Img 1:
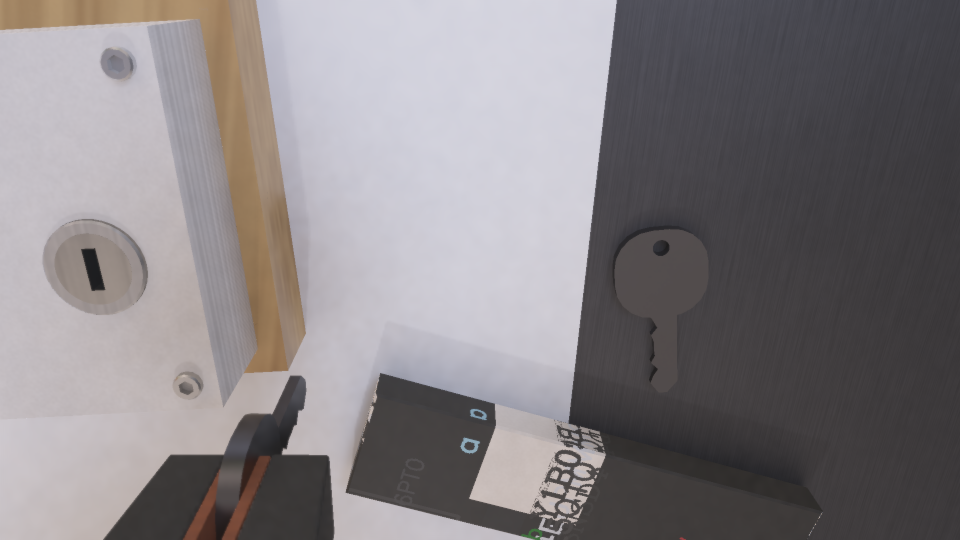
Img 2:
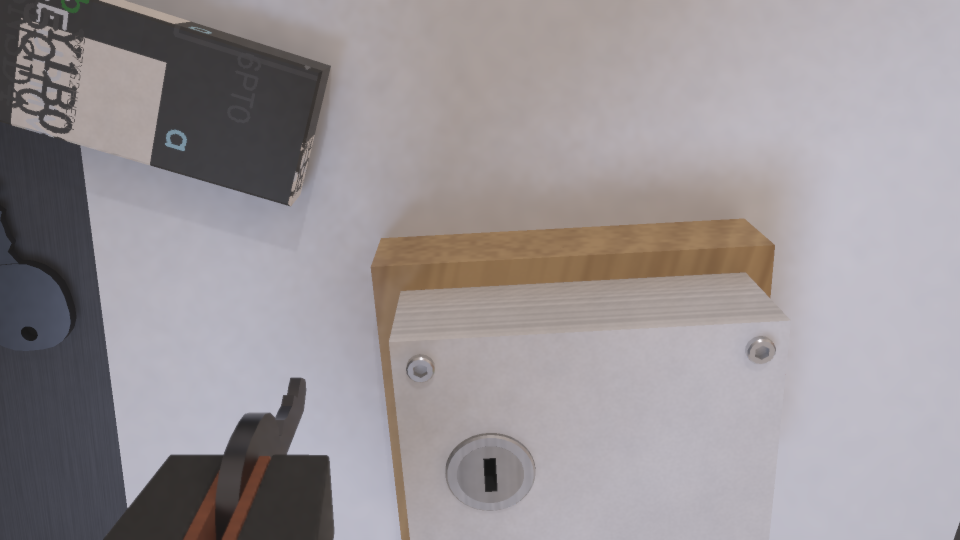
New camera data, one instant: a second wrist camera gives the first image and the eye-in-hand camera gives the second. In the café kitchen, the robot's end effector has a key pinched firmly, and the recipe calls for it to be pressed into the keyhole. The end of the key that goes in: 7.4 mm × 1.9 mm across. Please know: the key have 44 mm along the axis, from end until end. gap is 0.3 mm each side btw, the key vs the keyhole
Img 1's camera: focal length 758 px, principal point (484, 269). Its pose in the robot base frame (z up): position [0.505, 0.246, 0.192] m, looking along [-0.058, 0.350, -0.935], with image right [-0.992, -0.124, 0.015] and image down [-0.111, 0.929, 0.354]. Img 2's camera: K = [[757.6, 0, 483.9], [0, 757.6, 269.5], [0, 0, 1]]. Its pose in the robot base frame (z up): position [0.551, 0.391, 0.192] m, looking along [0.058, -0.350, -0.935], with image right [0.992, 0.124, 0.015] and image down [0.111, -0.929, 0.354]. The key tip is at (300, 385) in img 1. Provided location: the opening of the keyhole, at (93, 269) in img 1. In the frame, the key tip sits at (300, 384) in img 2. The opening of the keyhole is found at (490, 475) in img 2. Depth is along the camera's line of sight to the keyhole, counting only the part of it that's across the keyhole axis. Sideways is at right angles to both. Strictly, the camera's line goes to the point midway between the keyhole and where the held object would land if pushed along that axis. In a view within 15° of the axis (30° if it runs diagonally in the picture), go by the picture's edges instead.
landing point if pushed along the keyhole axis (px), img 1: (303, 378)
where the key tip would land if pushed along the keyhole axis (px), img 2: (303, 377)
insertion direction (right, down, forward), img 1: [-0.02, -0.35, 0.94]
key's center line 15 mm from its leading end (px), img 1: (281, 430)
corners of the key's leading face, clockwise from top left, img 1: (294, 380), (305, 380), (306, 390), (295, 390)
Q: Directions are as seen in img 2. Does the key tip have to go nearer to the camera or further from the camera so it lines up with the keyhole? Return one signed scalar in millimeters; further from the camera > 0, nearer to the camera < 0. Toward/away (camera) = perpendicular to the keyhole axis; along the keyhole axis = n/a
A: +15.5
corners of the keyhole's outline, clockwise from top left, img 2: (483, 458), (495, 457), (497, 491), (485, 491)
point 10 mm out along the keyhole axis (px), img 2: (491, 507)
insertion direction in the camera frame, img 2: [-0.02, -0.35, 0.94]
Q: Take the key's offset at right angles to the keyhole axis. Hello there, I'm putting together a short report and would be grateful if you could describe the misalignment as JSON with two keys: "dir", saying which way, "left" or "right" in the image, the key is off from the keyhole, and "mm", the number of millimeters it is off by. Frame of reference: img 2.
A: {"dir": "left", "mm": 38.4}
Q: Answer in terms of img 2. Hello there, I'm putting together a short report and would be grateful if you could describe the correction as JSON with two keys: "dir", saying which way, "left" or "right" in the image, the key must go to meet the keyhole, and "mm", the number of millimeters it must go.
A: {"dir": "right", "mm": 38.4}
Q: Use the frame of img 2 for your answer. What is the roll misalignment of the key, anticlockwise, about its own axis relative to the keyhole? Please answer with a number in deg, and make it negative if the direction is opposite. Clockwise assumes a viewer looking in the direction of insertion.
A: -3.8
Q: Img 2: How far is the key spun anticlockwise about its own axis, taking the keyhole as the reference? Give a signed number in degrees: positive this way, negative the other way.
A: -3.8
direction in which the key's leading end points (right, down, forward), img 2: [-0.02, -0.35, 0.94]
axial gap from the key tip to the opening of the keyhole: 2.5 mm
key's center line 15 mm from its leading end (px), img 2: (281, 429)
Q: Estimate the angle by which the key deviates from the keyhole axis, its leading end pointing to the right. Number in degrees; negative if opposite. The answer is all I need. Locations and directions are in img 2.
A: 0.0
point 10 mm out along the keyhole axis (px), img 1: (64, 291)
